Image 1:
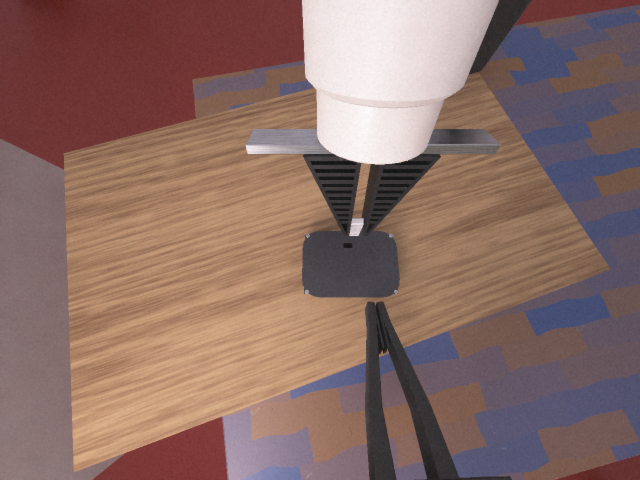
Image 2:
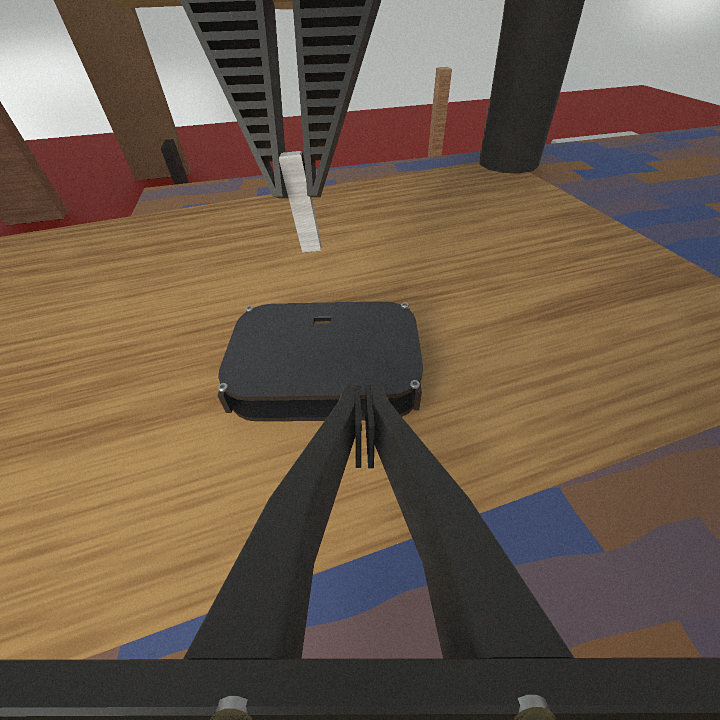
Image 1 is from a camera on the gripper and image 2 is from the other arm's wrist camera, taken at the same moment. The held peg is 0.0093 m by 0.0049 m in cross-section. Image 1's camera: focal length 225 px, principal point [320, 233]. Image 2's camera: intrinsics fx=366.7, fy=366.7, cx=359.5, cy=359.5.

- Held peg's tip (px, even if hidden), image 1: [353, 233]
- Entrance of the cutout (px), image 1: [347, 245]
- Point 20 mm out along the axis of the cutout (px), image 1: [350, 241]
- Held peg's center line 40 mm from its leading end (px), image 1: [356, 222]
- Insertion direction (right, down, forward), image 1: [0.00, 0.27, 0.96]
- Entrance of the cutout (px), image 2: [322, 320]
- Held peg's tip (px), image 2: [312, 249]
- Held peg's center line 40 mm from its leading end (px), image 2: [293, 165]
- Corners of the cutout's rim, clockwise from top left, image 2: [314, 317], [330, 316], [330, 322], [313, 323]
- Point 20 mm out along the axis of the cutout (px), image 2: [318, 291]
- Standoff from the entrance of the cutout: 44 mm
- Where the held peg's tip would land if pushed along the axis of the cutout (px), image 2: [321, 318]
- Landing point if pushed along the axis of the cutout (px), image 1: [347, 244]
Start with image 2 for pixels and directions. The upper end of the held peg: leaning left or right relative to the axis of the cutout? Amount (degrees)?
Left, 5 degrees
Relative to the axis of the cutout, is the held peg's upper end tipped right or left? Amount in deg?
Left, 5 degrees
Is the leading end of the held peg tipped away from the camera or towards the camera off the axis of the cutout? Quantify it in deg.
Away, 3 degrees
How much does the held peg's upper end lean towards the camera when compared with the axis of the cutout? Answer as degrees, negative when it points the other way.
3
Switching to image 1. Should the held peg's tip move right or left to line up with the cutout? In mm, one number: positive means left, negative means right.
0
